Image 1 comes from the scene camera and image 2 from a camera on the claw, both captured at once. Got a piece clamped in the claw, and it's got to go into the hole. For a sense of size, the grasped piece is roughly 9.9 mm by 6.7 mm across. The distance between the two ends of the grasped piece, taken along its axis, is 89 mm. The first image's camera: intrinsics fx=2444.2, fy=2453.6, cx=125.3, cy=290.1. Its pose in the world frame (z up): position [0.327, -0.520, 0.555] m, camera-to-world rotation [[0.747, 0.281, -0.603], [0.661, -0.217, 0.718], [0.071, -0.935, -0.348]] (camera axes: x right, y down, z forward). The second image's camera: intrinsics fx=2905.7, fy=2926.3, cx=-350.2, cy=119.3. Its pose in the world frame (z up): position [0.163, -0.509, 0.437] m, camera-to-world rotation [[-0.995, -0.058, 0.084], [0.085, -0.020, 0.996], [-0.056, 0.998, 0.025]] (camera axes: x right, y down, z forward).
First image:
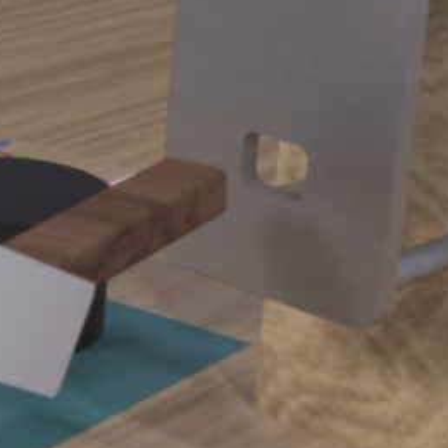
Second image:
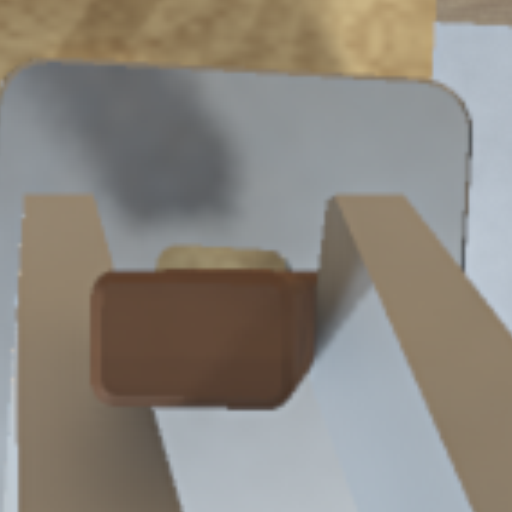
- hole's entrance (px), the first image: (273, 167)
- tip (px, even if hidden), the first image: (196, 184)
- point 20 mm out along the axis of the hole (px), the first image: (179, 195)
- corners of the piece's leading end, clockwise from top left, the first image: (168, 159), (224, 169), (224, 209), (168, 198)
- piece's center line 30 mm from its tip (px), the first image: (72, 252)
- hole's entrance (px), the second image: (222, 295)
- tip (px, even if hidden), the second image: (262, 312)
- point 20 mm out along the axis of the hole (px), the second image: (251, 316)
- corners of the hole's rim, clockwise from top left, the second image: (157, 243), (293, 251), (287, 348), (151, 339)
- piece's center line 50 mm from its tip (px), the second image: (230, 324)
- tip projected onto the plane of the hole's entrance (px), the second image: (240, 297)
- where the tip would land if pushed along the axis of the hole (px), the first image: (264, 164)
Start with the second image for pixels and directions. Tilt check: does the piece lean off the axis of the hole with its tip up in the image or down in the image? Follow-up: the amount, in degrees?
down, 4 degrees
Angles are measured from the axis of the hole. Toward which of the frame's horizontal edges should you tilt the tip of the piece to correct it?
Toward the top edge
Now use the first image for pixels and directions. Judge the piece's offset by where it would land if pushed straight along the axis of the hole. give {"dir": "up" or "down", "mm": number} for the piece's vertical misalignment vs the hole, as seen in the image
{"dir": "up", "mm": 0.7}
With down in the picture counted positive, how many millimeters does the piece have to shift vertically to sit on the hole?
0.7 mm
